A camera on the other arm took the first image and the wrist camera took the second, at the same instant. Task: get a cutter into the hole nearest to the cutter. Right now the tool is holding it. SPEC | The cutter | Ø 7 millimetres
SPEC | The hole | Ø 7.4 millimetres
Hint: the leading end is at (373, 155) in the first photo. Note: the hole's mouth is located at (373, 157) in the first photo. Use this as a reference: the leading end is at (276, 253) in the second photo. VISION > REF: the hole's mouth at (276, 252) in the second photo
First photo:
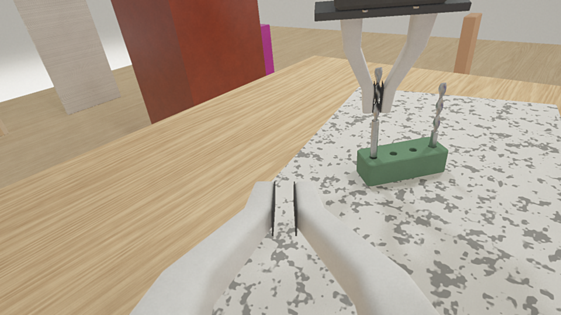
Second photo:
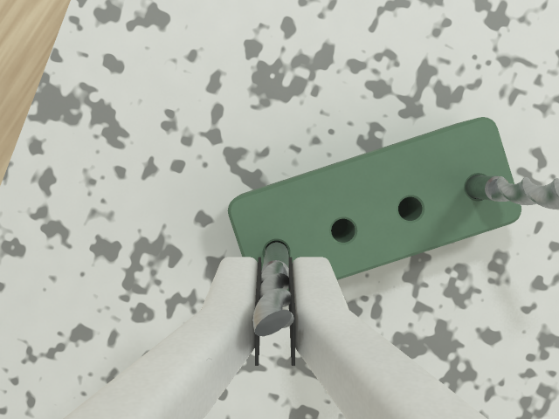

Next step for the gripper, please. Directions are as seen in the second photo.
It's lined up and straight, so push it straight in.
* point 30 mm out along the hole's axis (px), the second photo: (276, 267)
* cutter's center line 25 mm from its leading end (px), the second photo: (276, 265)
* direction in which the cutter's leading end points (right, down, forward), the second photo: [0.01, -0.06, 1.00]
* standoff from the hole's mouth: 1.4 mm
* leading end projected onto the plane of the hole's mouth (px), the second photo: (276, 252)
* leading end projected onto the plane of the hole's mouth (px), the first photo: (373, 157)

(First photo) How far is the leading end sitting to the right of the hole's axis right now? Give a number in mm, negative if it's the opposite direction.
0.1
